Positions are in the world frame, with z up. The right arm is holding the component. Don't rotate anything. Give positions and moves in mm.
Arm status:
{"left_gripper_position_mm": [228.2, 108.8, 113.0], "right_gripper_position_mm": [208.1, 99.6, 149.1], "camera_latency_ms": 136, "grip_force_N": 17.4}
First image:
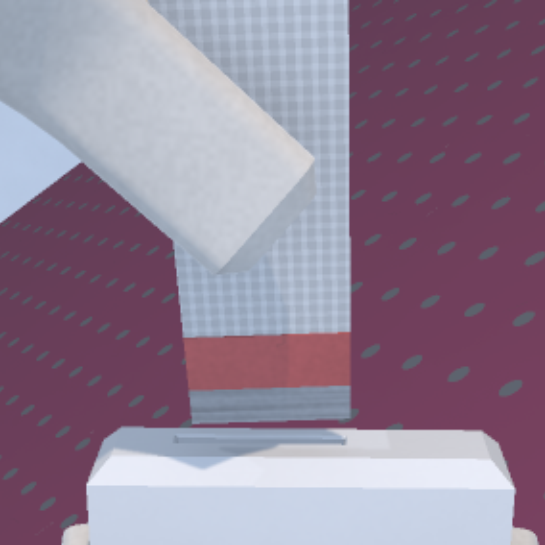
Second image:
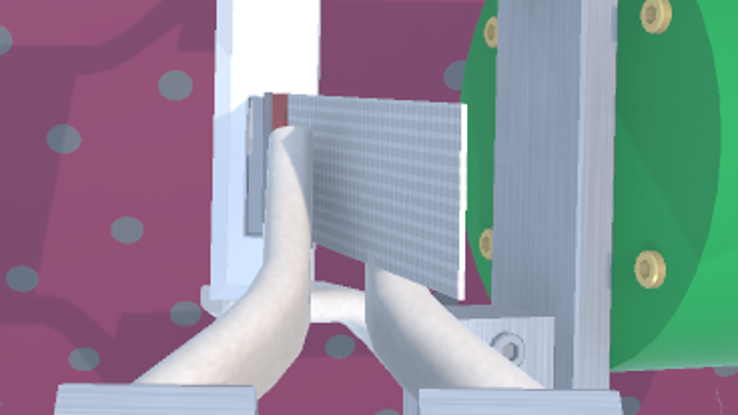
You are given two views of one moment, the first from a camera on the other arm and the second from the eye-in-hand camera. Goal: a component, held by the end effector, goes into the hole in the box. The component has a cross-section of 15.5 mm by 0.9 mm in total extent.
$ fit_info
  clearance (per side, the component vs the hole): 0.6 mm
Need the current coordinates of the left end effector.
[228.2, 108.8, 113.0]
